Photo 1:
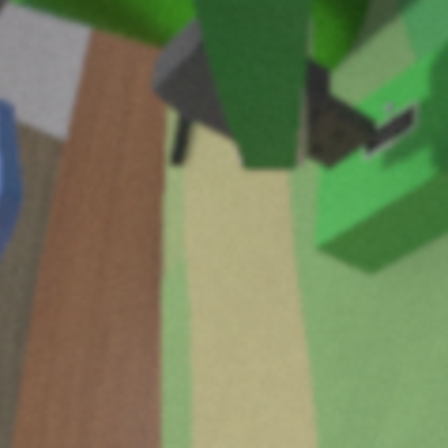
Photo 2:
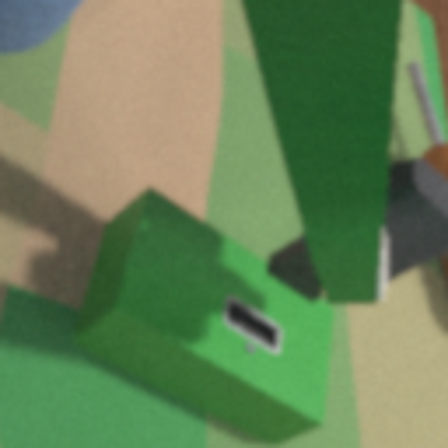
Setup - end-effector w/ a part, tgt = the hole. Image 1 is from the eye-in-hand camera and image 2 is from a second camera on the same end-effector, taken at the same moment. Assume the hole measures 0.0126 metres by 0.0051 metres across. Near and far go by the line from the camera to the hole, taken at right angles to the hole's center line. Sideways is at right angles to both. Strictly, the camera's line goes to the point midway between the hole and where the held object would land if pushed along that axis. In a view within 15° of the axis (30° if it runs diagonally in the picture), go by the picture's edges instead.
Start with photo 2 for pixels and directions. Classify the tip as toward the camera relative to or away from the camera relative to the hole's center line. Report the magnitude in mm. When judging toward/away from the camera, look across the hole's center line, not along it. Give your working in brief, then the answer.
Photo 2: tip at (289, 280), hole at (253, 325)
Photo 1: tip at (353, 145), hole at (389, 130)
Let g be the gap along the axis, d the offset away from photo 2's camera, and s the offset downward in photo 2
s ≈ -3.9 mm
In photo 2 it looks 9.9 mm out along the axis: 0.76 g + 0.65 d + 0.01 s = 9.9
In photo 1 it looks 5.4 mm across the axis (down is positive): 0.98 d + 0.18 s = 5.4
Solving: g = 7.8 mm, d = 6.2 mm
So: away, 6.2 mm

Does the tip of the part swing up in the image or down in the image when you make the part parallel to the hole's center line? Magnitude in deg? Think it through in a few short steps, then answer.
Tip at (289, 280)
30 mm back along its center line: (415, 209)
If it were straight, that would be at (415, 209)
The difference has a component of 0.0 px down in the image
At about 5.89 px/mm, that's 0.0 / 5.89 = 0.0 mm
Its tail end leans asin(0.0 / 30) = 0° that way
So: 0°

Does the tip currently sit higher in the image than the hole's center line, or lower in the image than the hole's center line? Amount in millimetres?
higher, 3.9 mm

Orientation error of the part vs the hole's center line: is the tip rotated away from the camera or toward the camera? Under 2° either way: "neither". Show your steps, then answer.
If it were straight, the part would be seen about 53° from end-on
It's seen about 53° from end-on
Its tail end leans 53 - 53 = 0°
So: neither

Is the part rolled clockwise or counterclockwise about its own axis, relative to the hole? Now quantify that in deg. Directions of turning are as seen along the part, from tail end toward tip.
counterclockwise, 1°
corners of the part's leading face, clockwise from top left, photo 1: (330, 151), (377, 119), (377, 139), (330, 171)
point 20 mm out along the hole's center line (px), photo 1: (302, 79)
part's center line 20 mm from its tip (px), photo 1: (259, 94)
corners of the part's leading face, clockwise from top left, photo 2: (267, 255), (313, 286), (311, 304), (264, 274)
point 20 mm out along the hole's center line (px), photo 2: (330, 281)
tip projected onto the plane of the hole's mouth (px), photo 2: (261, 296)
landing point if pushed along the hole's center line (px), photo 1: (386, 164)

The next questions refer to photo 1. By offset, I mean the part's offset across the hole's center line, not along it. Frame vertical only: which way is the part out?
Toward the bottom

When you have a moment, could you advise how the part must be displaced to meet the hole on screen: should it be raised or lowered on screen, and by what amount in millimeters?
Raised, 5.5 mm
